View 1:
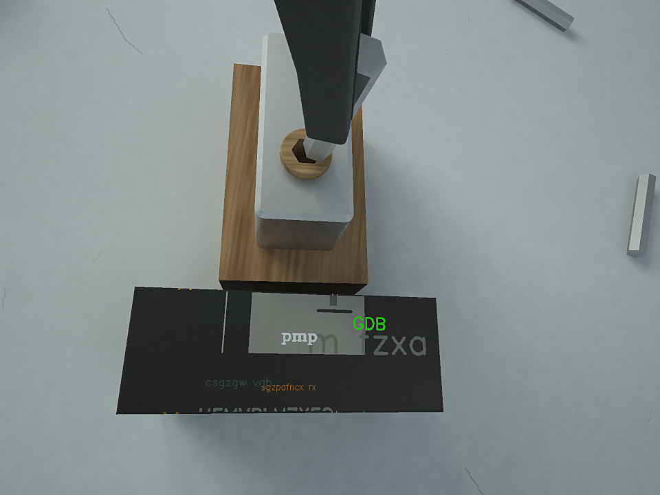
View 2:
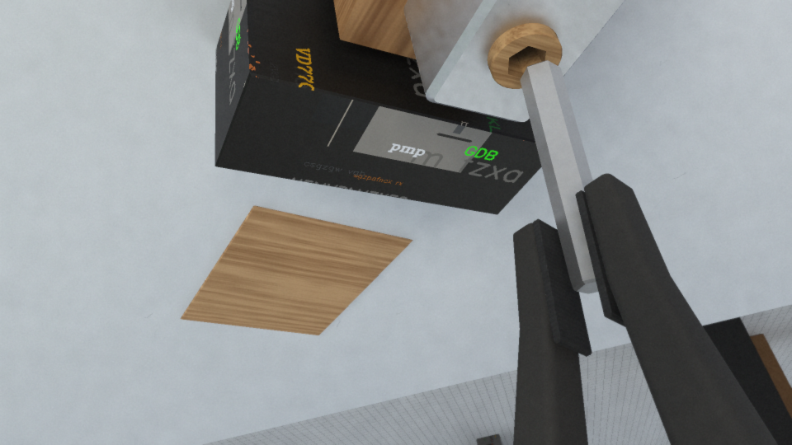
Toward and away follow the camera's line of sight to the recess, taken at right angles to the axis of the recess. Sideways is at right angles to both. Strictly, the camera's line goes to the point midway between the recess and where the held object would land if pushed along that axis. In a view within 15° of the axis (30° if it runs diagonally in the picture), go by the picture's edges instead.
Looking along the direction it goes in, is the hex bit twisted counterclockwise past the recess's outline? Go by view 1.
No.

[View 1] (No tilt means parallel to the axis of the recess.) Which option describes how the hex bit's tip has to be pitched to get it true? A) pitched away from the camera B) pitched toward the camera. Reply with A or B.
B

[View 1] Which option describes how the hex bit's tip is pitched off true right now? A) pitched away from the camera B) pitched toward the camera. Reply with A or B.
A

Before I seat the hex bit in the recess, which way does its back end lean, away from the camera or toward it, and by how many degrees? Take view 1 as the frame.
Toward the camera, by 9 degrees.

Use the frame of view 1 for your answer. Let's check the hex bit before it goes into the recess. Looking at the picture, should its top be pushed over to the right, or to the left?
Left

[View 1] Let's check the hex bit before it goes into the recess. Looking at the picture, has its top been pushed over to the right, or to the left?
Right

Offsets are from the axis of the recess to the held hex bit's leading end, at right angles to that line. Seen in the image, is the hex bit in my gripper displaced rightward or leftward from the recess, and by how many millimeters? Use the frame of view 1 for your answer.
Rightward, 3.0 mm
